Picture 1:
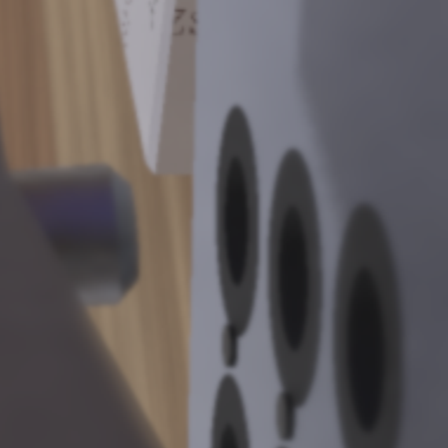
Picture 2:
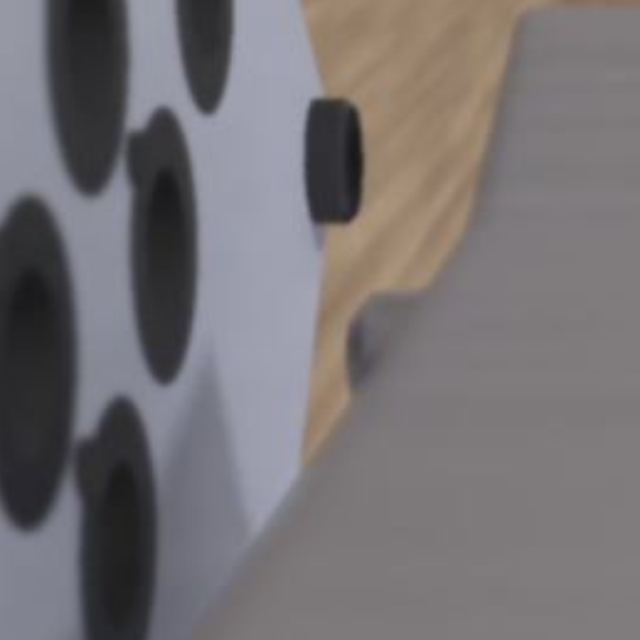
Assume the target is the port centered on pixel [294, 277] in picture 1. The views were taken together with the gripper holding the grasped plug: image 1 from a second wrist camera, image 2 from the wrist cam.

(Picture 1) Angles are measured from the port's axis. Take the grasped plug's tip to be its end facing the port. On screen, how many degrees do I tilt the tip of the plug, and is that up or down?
4°, down

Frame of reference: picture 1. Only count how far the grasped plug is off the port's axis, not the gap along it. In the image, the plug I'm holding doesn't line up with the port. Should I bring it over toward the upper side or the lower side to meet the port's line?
lower

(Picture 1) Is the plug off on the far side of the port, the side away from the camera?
No

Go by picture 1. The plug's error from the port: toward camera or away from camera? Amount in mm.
Toward camera, 4.2 mm.

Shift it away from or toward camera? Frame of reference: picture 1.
Away

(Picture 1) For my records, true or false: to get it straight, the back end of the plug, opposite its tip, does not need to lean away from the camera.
True

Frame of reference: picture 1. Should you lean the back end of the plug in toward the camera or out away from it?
toward
